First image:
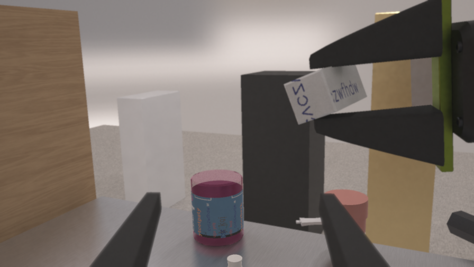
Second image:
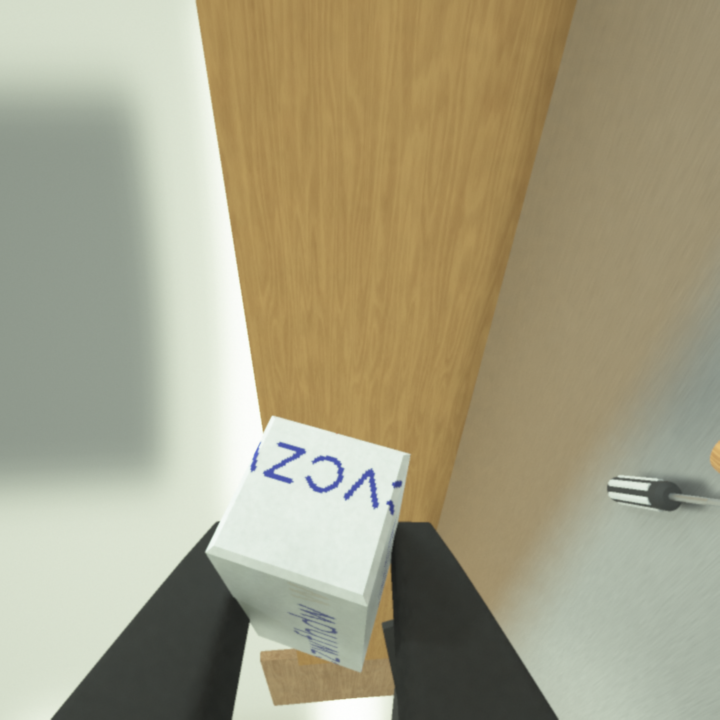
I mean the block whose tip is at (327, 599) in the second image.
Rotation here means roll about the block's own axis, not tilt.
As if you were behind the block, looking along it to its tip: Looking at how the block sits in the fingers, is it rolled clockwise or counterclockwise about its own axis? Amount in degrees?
clockwise, 17.0°
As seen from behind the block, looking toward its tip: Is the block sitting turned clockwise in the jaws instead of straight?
yes
